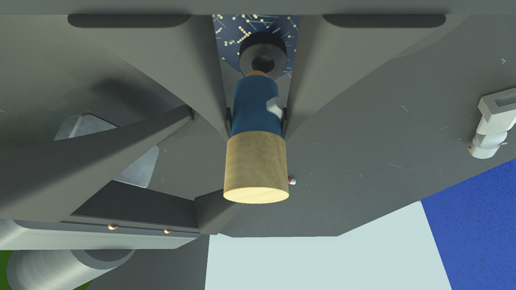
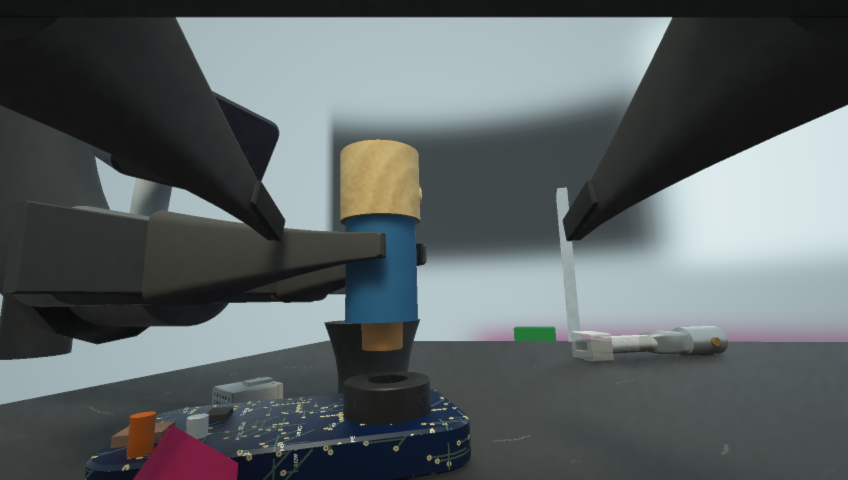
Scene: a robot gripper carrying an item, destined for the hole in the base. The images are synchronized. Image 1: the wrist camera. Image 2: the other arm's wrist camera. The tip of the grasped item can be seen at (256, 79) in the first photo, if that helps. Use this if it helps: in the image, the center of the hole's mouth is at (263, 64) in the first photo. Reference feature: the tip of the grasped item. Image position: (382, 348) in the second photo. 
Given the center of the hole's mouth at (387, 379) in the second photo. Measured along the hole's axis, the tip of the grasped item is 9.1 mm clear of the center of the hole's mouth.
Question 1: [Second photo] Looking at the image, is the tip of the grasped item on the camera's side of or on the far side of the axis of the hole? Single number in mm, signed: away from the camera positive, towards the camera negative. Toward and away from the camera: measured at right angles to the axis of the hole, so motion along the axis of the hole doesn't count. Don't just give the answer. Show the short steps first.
The second photo: tip at (382, 348), hole at (387, 379)
The first photo: tip at (256, 79), hole at (263, 64)
Let g be the gap along the axis, d the offset away from the second photo's camera, and s the offset to the right in the second photo
s ≈ -1.3 mm
In the second photo it looks 8.3 mm out along the axis: 0.98 g + 0.19 d = 8.3
In the first photo it looks -3.5 mm across the axis (right is positive): 0.87 d + 0.5 s = -3.5
Solving: g = 9.1 mm, d = -3.3 mm
So: -3.3

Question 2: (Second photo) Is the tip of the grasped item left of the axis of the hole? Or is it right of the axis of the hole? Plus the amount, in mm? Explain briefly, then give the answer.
Tip at (382, 348), hole at (387, 379)
Gap along the axis ≈ 9.1 mm
Pushed straight in, it lands at (382, 381)
Its miss has a component of 4.4 px left
Scale that way ≈ 3.48 px/mm
Offset = 4.4 / 3.48 = 1.3 mm
So: left, 1.3 mm

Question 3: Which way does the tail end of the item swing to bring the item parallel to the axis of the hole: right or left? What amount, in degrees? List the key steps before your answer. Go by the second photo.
Tip at (382, 348)
50 mm back along its center line: (380, 181)
If it were straight, that would be at (380, 181)
The difference has a component of 0.0 px right
At about 3.25 px/mm, that's 0.0 / 3.25 = 0.0 mm
Its tail end leans asin(0.0 / 50) = 0° that way
So: 0°
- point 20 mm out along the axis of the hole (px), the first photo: (263, 95)
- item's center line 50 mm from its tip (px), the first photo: (256, 174)
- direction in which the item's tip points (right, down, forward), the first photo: [0.00, -0.88, 0.47]
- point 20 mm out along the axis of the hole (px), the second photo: (386, 309)
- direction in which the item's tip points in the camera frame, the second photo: [0.03, 0.99, -0.16]
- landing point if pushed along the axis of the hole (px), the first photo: (256, 65)
